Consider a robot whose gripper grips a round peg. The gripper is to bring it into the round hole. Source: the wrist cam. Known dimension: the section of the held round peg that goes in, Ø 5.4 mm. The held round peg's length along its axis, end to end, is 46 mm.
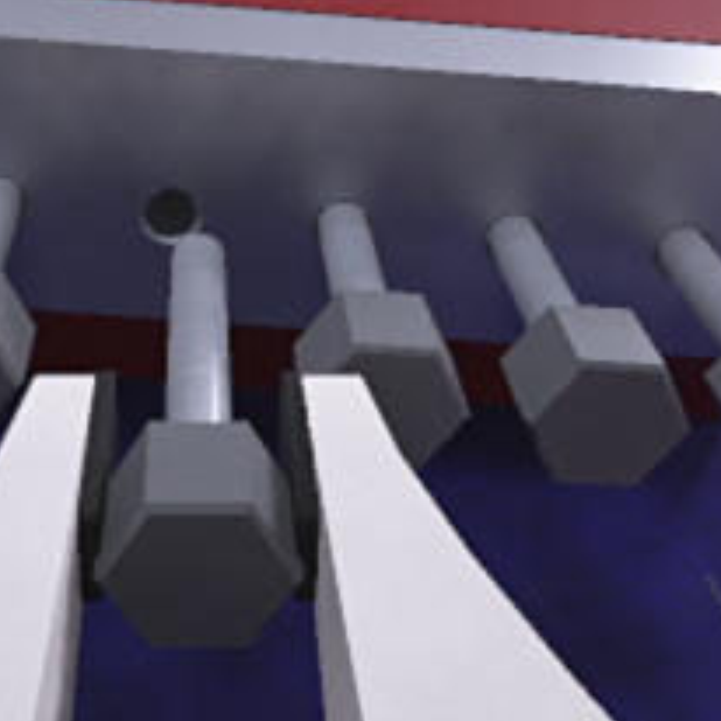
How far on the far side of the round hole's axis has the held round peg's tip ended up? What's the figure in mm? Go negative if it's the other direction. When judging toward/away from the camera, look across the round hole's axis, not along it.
0.3
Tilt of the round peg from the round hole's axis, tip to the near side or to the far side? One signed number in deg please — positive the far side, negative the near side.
0
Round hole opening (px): [170, 215]
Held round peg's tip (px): [198, 256]
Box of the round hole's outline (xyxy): [143, 191, 197, 239]
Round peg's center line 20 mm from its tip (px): [198, 366]
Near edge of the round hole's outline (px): [171, 191]
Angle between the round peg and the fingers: 0 deg
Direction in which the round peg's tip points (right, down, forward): [0.00, -0.35, 0.94]
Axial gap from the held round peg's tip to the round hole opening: 8.6 mm
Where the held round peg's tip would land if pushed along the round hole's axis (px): [198, 218]
